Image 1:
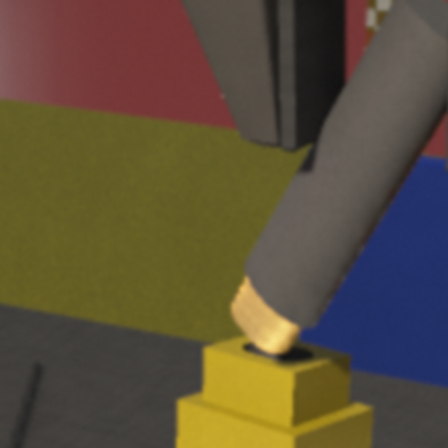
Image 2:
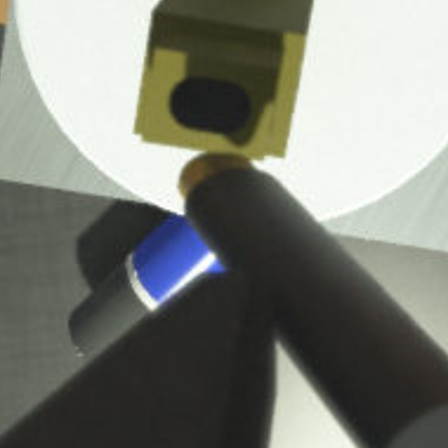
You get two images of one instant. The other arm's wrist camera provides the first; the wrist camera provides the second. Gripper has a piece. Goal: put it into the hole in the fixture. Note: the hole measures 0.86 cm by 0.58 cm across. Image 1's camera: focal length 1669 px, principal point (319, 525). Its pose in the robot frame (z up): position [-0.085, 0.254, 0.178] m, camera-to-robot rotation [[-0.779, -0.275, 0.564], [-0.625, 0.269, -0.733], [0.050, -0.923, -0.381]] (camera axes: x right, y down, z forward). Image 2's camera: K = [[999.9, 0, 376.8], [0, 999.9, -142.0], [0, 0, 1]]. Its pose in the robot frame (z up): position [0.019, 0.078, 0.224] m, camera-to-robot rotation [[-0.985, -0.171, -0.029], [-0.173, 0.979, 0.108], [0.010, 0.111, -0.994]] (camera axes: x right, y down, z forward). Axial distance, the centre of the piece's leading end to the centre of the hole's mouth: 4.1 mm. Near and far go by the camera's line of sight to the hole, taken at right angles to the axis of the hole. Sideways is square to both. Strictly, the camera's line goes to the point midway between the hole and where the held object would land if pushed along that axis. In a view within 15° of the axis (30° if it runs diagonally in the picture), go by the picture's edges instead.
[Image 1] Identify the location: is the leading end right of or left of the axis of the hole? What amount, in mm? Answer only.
2.0 mm left
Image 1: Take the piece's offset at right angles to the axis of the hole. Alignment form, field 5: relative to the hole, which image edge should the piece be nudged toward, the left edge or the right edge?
Right edge
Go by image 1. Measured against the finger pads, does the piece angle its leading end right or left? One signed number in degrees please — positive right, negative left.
-31
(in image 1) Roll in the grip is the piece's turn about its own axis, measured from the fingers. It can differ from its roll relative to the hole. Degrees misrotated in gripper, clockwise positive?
+17°
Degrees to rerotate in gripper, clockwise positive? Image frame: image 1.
-17°
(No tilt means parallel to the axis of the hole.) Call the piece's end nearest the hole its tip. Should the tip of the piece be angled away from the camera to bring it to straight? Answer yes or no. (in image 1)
no
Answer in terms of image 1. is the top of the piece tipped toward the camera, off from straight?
yes
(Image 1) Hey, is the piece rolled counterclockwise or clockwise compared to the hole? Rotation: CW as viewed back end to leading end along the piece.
Clockwise
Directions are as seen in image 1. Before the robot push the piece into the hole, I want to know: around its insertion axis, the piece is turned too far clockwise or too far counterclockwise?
Too far clockwise
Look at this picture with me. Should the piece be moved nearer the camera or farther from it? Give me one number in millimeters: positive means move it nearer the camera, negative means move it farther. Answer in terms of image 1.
-5.5 mm
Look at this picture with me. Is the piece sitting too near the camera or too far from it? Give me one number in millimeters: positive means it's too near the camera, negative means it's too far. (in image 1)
+5.5 mm
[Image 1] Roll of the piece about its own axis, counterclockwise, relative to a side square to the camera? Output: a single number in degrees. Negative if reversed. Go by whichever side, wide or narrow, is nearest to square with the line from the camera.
-33
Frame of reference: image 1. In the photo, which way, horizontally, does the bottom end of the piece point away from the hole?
Left
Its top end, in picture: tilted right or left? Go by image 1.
right
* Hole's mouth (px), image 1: (278, 350)
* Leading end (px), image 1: (260, 327)
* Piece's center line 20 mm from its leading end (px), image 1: (345, 183)
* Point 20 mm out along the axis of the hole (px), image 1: (285, 169)
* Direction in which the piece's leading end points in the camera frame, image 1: [-0.45, 0.64, 0.62]
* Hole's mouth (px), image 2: (210, 105)
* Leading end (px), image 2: (214, 176)
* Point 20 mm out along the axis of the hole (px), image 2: (172, 192)
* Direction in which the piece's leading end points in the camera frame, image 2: [-0.52, -0.19, 0.83]
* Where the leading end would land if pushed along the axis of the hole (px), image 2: (220, 159)
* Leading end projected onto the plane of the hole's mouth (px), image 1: (258, 364)
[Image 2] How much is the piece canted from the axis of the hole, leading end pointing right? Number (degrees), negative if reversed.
-31
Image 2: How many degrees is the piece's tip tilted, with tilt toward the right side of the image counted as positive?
-31°
